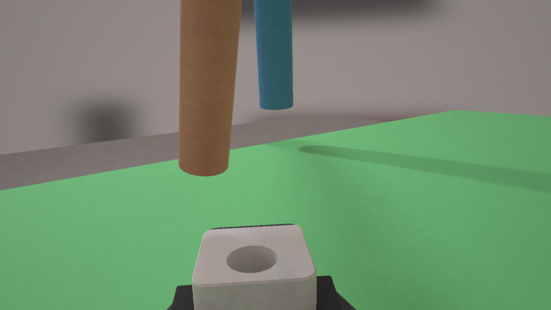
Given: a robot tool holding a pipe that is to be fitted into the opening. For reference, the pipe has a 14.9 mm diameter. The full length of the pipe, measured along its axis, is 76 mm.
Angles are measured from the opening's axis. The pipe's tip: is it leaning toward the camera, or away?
away
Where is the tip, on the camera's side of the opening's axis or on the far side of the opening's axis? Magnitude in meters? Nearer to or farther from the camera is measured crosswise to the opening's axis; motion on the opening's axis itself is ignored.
Far side, 0.0115 m
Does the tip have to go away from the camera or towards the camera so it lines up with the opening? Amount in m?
Towards, 0.0115 m
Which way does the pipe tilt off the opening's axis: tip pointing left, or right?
Left
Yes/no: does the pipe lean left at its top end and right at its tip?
no
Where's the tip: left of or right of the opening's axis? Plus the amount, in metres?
Left, 0.0126 m
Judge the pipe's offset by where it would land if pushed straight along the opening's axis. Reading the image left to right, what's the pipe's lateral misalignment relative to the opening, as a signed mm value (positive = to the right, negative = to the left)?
-12.6 mm
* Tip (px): (203, 164)
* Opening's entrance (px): (252, 258)
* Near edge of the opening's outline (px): (254, 272)
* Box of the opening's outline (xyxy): [226, 245, 277, 273]
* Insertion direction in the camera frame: [0.02, 0.97, 0.24]
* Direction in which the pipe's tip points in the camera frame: [-0.13, 0.90, 0.42]
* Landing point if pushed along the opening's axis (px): (209, 243)
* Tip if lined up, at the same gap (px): (248, 172)
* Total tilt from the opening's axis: 14°
